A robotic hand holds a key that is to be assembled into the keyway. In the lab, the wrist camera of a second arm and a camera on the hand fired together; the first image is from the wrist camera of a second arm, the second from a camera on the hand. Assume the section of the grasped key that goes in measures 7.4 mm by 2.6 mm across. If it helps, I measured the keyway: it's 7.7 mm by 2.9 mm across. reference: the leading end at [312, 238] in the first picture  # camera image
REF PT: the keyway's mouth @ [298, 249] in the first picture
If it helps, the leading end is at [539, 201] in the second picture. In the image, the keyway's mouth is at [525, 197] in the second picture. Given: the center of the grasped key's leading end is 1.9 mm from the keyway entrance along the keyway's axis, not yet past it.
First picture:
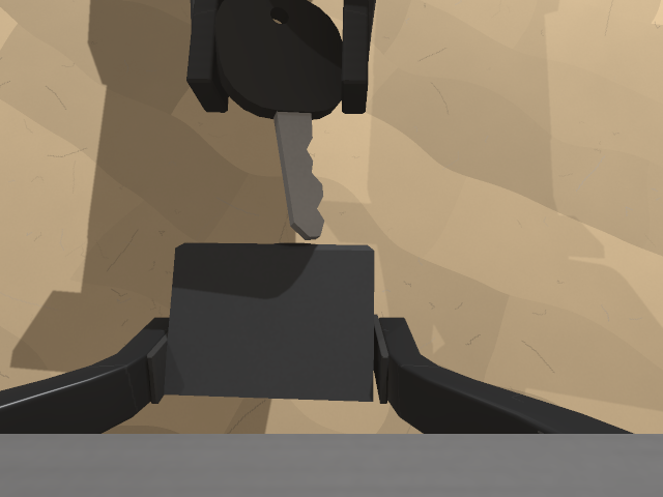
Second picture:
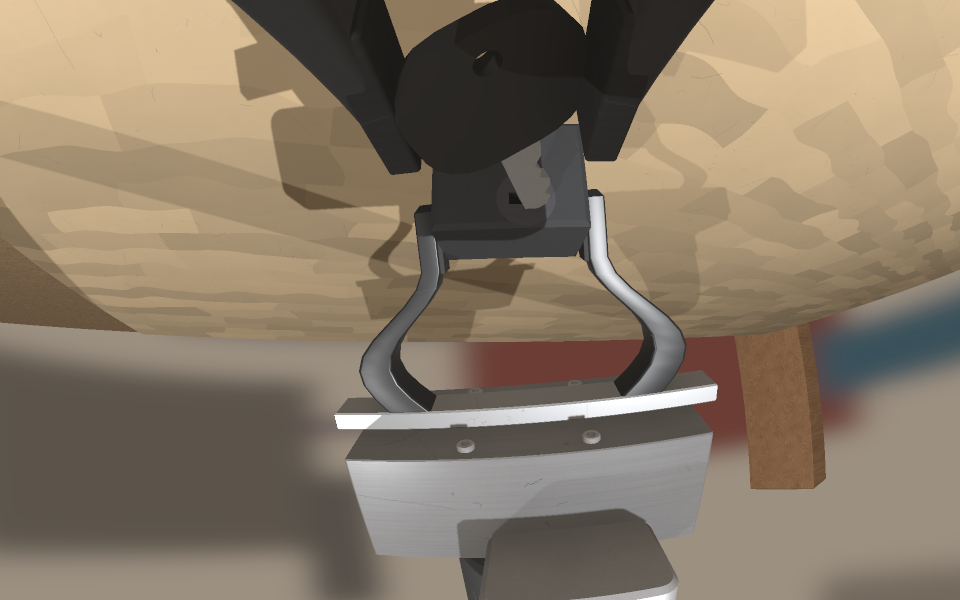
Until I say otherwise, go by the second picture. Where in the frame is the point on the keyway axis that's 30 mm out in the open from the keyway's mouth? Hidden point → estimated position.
[529, 125]

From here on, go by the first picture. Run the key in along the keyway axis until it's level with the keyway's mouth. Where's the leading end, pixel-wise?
[312, 247]

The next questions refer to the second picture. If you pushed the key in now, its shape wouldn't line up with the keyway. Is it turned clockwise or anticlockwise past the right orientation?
It's turned anticlockwise past it.

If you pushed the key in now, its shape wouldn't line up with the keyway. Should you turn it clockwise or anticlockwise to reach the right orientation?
Turn it clockwise.

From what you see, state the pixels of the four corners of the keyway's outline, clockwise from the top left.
[508, 192], [542, 191], [543, 203], [509, 204]

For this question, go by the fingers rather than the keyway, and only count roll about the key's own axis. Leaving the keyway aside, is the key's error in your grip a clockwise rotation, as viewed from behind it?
No

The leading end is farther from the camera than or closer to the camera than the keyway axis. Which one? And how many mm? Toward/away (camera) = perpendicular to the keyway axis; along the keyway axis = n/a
closer, 1 mm

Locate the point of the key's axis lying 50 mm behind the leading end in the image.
[475, 41]

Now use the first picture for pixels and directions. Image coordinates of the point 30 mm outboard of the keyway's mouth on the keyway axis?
[303, 105]

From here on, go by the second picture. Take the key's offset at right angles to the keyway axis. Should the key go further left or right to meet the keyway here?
left

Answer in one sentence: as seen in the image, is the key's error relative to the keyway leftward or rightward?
Its error is rightward.

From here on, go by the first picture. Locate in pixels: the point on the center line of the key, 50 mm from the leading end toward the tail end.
[275, 11]

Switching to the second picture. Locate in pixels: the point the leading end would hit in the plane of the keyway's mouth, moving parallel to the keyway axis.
[539, 204]

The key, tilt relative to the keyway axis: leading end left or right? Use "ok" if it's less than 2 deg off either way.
right

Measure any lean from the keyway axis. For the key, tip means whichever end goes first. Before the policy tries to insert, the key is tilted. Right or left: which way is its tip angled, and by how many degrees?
Right, 11 degrees

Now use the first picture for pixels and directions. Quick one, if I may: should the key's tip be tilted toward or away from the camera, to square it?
Away

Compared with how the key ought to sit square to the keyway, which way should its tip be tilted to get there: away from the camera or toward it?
Away from the camera
